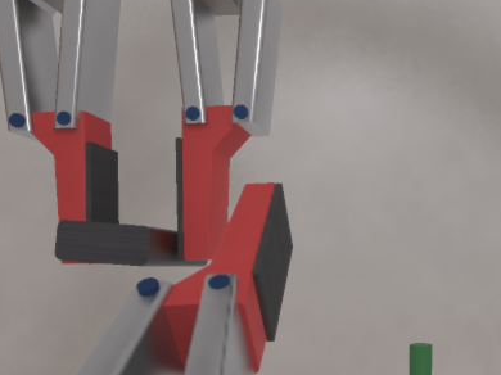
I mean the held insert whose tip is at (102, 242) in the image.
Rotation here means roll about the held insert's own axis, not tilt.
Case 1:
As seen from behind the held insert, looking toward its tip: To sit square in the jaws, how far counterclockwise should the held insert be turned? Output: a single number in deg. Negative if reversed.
-6
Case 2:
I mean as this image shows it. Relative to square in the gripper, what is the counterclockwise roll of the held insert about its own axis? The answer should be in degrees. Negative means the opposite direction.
-6
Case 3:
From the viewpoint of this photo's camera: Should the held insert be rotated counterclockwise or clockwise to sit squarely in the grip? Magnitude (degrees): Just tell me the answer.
6 degrees counterclockwise
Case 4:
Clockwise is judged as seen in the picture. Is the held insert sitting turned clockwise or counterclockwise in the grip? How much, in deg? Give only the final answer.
6 degrees clockwise
